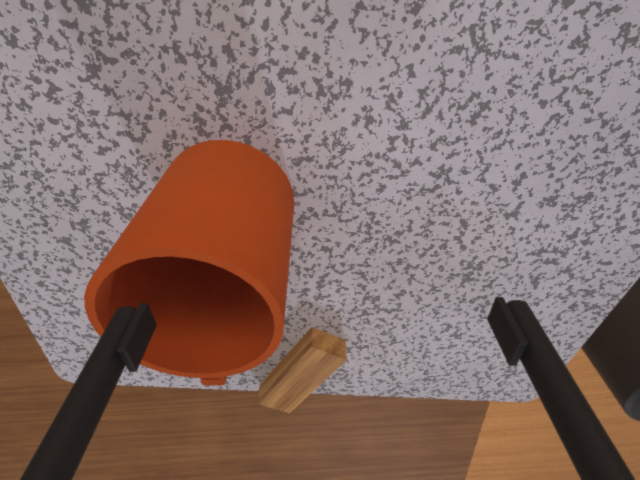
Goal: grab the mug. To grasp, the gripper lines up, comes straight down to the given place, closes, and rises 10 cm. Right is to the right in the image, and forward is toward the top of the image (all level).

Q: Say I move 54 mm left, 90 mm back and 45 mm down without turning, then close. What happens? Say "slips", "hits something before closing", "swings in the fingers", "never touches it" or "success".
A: success
